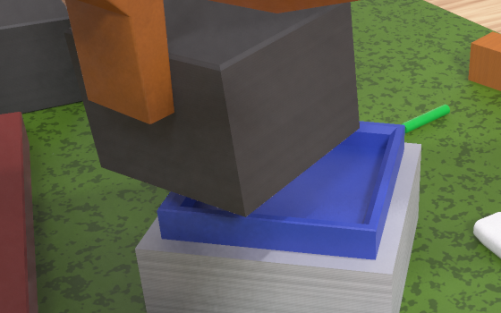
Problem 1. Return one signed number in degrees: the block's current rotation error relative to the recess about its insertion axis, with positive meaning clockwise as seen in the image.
23
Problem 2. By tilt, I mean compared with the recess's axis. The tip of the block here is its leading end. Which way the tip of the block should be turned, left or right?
It should be turned to the left.
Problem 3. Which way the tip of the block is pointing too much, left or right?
It points too much to the right.
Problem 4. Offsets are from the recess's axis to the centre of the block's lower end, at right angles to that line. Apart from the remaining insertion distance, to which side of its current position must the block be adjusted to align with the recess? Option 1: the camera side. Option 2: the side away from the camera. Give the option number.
2
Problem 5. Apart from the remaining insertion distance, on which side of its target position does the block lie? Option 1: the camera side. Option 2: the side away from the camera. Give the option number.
1
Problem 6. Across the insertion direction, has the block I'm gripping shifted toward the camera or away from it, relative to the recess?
It has shifted toward the camera.
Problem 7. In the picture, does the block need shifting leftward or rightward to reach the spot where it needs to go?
It needs shifting rightward.
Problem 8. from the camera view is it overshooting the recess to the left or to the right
to the left
